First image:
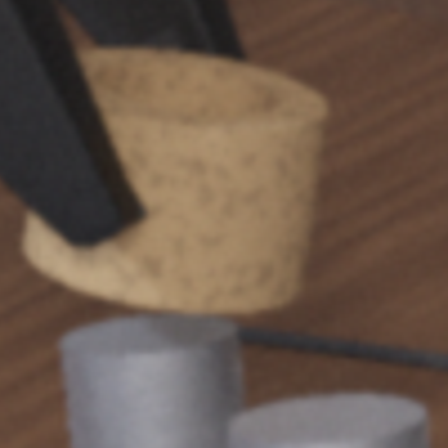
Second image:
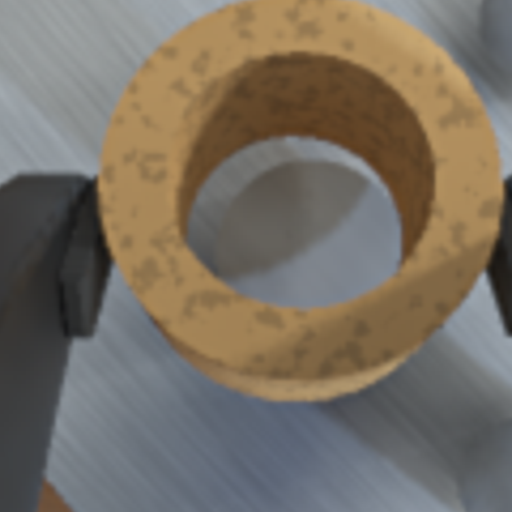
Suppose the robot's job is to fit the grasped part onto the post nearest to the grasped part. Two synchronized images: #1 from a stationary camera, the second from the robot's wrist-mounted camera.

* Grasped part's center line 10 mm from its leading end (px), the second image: (298, 206)
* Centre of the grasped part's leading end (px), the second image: (294, 238)

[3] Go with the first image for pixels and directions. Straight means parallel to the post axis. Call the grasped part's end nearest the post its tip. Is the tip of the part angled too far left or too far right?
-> Too far left

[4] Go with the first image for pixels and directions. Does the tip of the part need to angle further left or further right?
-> Further right
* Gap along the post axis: 6 mm
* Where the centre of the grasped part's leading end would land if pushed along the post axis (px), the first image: (169, 330)
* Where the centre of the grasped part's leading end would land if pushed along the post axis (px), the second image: (293, 237)
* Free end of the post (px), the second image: (311, 254)

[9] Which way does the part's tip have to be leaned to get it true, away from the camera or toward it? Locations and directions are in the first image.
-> Toward
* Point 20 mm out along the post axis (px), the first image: (126, 125)
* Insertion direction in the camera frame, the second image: [-0.02, 0.17, 0.99]
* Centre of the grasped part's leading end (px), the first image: (162, 267)

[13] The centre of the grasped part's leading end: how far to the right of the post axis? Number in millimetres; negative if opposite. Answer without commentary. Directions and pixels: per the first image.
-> 2

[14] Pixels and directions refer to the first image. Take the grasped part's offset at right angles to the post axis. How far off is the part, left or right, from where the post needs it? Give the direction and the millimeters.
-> 2 mm right
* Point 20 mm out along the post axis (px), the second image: (321, 265)
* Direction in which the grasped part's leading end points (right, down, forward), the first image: [-0.11, 0.98, 0.19]
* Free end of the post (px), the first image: (148, 334)

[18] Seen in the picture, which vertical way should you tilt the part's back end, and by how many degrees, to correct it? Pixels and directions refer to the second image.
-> Down, 15°

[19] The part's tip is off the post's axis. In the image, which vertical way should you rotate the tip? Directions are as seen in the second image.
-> Up

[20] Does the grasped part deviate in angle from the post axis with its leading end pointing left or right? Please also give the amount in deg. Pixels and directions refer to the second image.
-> 1° left
